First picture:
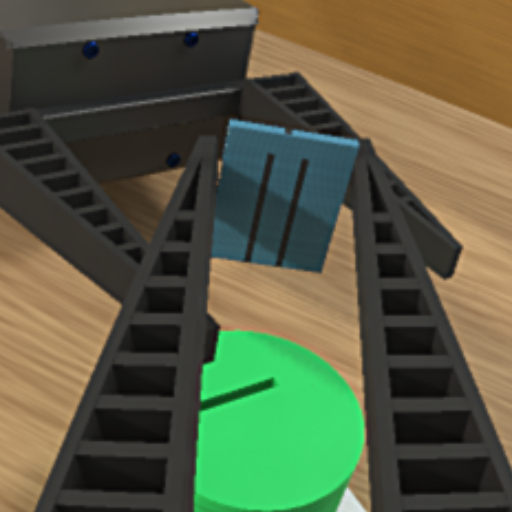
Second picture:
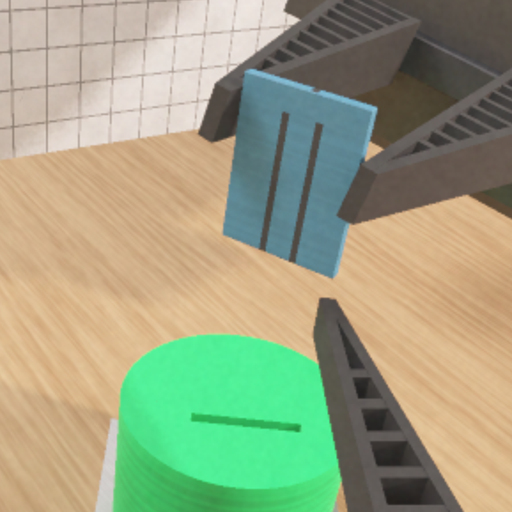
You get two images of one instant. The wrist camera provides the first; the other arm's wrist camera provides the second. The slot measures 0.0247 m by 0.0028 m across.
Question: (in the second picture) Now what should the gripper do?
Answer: Twist the held SD card 31 degrees anticlockwise, as seen from its rear end. Then slide it straight in.

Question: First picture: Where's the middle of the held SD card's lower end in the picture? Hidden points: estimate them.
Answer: (263, 262)

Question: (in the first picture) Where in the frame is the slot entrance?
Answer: (232, 395)

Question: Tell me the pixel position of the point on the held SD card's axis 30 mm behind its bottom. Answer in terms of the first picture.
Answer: (292, 141)

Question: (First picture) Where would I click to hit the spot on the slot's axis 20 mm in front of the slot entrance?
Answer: (246, 338)

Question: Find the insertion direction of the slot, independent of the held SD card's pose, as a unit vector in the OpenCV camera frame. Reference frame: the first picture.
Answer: [-0.23, 0.77, 0.59]

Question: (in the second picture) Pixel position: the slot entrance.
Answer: (246, 422)

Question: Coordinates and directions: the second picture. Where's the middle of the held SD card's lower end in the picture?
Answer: (278, 254)

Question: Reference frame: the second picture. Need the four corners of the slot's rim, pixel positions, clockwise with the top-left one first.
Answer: (191, 412), (301, 424), (302, 432), (190, 421)

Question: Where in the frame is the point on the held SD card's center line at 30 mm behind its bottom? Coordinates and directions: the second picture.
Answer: (307, 100)

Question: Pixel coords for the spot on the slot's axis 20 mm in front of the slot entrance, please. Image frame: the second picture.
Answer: (260, 350)

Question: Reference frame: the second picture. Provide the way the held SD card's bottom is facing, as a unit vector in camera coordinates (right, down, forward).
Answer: [-0.10, 0.79, 0.60]

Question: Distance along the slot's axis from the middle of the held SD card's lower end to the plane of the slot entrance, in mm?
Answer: 43 mm

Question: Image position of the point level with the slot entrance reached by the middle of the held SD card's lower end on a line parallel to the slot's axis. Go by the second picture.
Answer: (246, 423)

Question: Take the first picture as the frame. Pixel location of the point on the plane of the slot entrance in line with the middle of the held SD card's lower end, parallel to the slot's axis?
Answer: (232, 395)

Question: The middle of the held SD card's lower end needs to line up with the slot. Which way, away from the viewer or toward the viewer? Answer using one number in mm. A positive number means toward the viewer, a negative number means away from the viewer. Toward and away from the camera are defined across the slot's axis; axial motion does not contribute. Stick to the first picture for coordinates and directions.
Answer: 0
